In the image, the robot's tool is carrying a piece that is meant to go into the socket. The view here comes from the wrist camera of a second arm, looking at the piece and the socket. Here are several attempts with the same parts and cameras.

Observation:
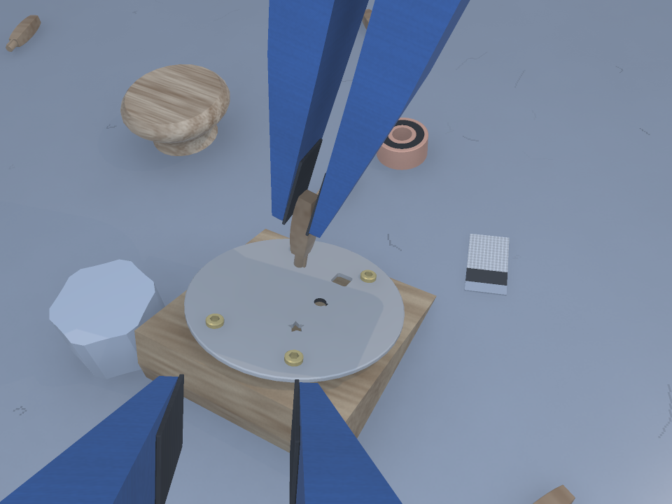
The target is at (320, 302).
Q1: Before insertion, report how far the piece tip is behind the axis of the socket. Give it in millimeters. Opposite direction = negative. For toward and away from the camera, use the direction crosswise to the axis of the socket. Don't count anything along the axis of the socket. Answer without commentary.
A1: 4

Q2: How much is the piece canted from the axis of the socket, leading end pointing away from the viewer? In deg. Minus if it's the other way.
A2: 11
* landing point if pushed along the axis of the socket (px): (297, 291)
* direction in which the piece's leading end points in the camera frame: [-0.14, 0.69, 0.71]

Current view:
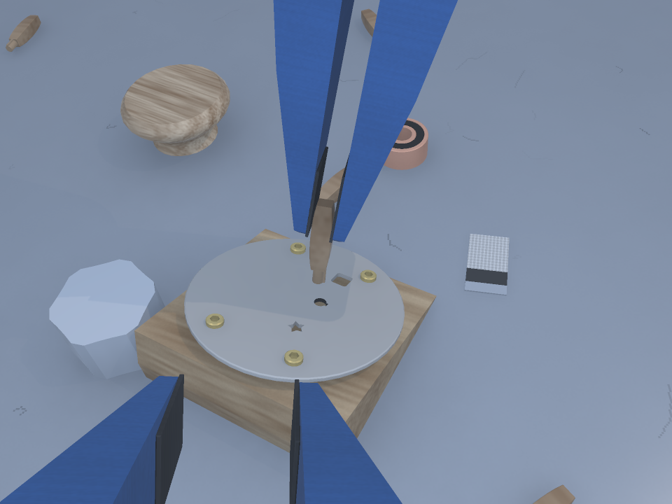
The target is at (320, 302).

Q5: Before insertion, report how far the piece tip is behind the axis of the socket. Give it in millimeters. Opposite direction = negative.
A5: 1

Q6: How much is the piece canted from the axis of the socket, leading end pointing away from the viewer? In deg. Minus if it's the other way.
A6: -1
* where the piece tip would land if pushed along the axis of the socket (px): (315, 300)
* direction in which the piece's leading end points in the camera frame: [-0.09, 0.83, 0.56]

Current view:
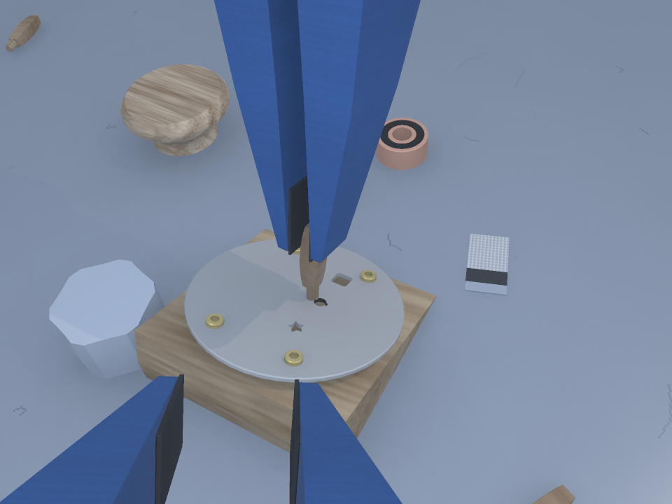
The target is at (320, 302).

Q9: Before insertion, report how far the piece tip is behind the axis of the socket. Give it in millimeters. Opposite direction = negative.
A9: 2

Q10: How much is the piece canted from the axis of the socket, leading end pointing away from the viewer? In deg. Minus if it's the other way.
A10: 3
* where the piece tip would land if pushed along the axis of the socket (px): (311, 297)
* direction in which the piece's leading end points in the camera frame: [-0.06, 0.79, 0.62]

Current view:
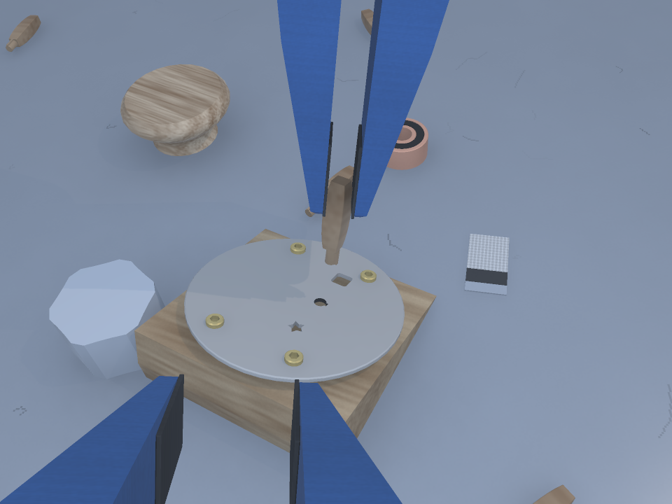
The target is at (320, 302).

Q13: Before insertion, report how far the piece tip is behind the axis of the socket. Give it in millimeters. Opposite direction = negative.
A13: 0

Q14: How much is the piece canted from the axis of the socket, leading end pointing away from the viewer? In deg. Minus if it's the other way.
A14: -1
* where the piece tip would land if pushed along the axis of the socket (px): (326, 302)
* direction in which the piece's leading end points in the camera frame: [-0.11, 0.82, 0.56]

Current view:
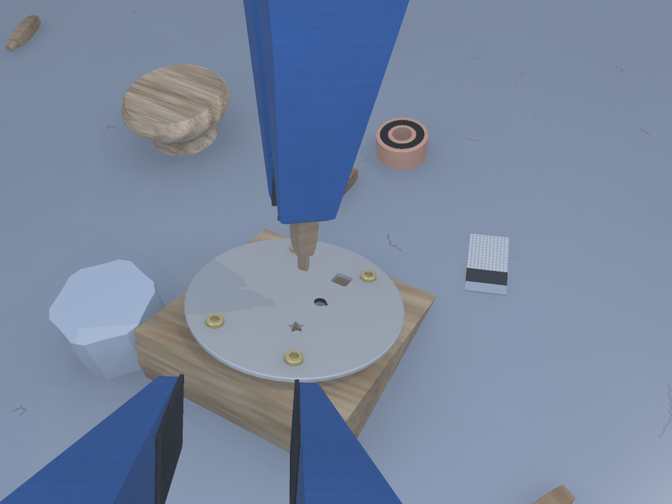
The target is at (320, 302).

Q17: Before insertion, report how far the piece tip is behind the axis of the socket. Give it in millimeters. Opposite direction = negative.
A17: -5

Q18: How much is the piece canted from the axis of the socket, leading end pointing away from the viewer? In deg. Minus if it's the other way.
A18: 5
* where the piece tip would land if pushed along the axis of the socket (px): (299, 311)
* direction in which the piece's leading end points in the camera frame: [-0.04, 0.76, 0.65]

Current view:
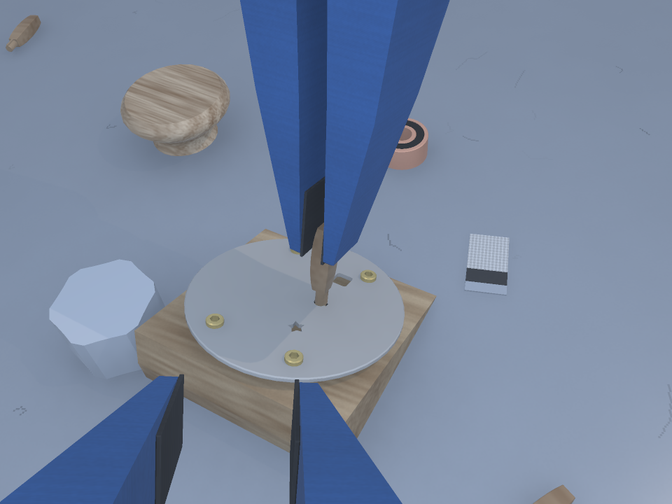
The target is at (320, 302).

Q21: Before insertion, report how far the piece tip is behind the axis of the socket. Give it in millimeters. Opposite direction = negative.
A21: 0

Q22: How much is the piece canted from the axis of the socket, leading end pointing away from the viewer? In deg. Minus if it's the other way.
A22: 0
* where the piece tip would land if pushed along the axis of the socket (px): (320, 302)
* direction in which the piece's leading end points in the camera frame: [-0.09, 0.82, 0.57]

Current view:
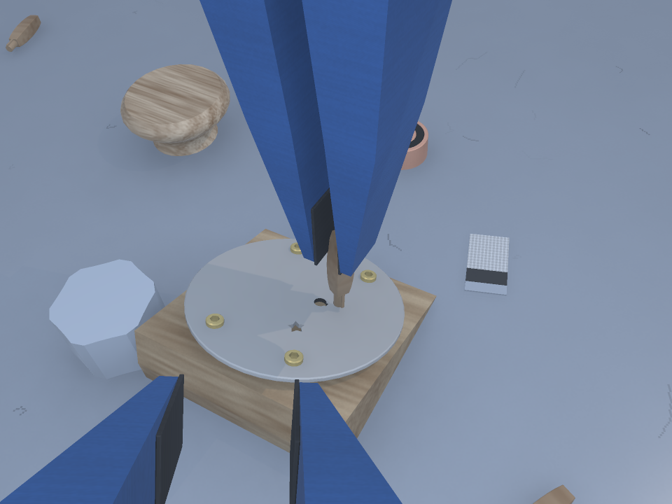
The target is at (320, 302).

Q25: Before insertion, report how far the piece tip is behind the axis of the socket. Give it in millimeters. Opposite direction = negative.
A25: -2

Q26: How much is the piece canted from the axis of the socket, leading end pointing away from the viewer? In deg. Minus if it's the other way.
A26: 5
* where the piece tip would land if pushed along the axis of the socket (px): (338, 308)
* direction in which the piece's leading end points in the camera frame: [-0.03, 0.77, 0.63]

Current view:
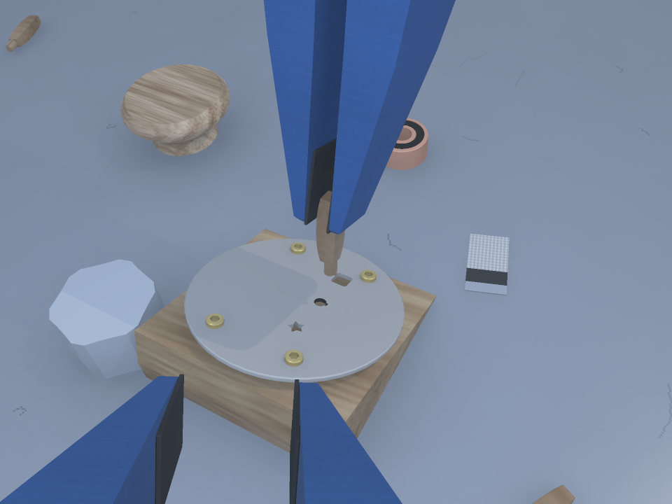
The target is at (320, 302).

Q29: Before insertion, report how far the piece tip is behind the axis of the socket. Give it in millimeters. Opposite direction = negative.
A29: -3

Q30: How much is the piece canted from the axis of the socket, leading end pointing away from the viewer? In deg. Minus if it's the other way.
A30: 6
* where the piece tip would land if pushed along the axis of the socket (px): (326, 308)
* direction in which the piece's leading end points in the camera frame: [-0.02, 0.76, 0.65]
